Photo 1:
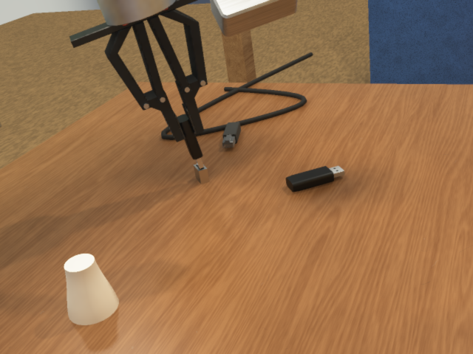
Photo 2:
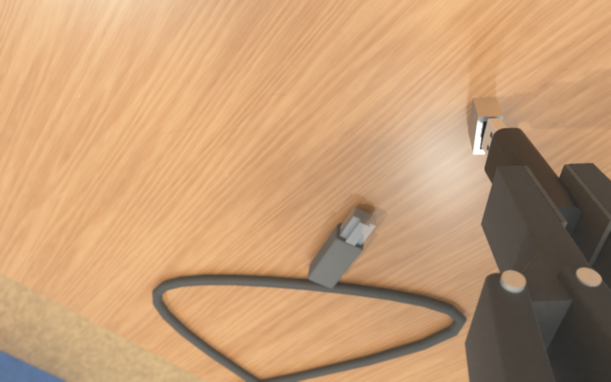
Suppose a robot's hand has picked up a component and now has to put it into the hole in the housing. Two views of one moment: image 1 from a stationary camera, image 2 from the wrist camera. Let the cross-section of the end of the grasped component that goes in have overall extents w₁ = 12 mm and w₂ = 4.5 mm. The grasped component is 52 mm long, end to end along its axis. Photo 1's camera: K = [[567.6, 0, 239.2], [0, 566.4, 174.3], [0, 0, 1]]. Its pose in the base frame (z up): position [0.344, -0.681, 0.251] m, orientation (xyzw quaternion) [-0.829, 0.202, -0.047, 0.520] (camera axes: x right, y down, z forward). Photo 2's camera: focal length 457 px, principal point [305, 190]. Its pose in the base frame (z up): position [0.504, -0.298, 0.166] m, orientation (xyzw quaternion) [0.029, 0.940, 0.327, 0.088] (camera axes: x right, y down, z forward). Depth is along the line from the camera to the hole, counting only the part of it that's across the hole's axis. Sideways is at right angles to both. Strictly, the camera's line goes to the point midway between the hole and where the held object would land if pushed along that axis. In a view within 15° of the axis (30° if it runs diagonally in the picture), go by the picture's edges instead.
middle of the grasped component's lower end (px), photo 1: [200, 165]
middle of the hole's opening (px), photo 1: [200, 166]
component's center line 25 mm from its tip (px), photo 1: [192, 143]
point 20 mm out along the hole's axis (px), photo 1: [196, 148]
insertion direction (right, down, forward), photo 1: [0.13, 0.88, 0.45]
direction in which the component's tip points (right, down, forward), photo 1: [0.28, 0.82, 0.50]
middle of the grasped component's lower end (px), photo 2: [490, 132]
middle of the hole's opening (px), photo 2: [487, 135]
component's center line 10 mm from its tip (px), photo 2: [500, 147]
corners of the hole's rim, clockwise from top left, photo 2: [483, 121], [497, 120], [492, 149], [479, 149]
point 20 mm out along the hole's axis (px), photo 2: [497, 167]
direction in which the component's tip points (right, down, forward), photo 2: [-0.02, -0.61, 0.79]
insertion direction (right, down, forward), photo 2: [0.15, -0.62, 0.77]
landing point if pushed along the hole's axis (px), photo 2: [489, 129]
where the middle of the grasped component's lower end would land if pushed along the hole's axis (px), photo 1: [200, 167]
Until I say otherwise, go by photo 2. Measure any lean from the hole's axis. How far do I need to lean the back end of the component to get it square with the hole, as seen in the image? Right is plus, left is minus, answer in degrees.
-9°
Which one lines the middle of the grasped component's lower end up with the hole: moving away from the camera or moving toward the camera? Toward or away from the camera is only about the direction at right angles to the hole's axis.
away
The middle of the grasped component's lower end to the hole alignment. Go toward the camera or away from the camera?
away
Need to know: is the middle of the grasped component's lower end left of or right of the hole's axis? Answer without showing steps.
right
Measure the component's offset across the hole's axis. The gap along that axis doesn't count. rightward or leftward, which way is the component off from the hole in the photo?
rightward
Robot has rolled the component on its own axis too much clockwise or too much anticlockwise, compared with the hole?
clockwise
